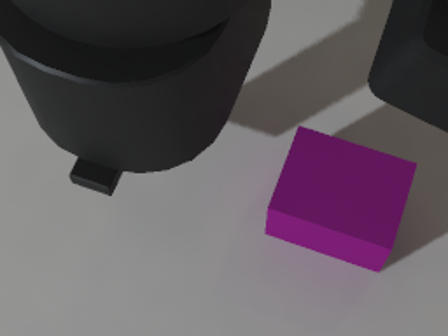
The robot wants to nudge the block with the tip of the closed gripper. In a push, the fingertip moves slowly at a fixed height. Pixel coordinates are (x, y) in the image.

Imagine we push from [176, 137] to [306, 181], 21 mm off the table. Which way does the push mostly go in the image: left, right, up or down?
right

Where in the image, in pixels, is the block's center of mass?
[339, 199]

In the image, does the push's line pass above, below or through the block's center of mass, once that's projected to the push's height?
Through it

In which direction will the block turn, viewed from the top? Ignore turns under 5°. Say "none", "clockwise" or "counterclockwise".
none
